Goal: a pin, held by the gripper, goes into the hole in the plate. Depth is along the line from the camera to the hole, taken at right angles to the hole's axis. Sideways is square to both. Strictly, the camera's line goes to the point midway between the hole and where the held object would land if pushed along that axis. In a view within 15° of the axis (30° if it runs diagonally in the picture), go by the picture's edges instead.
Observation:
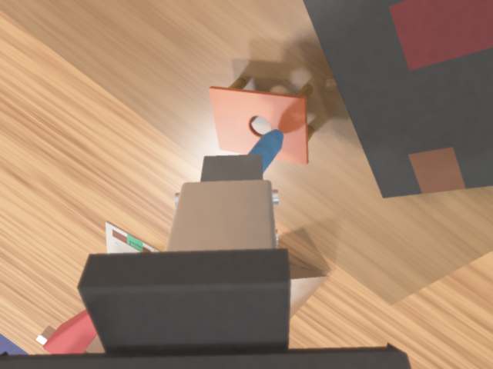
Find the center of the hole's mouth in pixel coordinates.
(259,126)
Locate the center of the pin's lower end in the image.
(277,134)
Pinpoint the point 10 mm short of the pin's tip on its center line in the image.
(266,149)
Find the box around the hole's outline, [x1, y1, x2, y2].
[248, 116, 270, 137]
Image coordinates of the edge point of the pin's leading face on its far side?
(274,138)
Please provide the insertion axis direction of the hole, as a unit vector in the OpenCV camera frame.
[0.44, -0.58, 0.69]
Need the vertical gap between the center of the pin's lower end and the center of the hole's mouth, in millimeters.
2.8
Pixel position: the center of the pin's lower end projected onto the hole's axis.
(256,130)
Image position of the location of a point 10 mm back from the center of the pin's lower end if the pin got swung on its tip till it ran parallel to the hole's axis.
(267,147)
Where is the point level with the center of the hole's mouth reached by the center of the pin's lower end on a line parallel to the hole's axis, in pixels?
(280,131)
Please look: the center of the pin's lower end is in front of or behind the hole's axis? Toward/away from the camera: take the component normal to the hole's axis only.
in front
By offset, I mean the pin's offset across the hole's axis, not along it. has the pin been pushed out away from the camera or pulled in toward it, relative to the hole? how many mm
pulled in toward the camera, 5.2 mm
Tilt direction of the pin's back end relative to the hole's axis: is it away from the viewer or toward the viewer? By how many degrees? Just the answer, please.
8° away
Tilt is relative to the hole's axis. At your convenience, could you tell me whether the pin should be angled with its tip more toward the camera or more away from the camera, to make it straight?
Away
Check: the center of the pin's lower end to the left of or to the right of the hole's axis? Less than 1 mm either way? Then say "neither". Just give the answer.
right
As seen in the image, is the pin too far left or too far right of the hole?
Too far right
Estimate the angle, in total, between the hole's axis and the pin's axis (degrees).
8
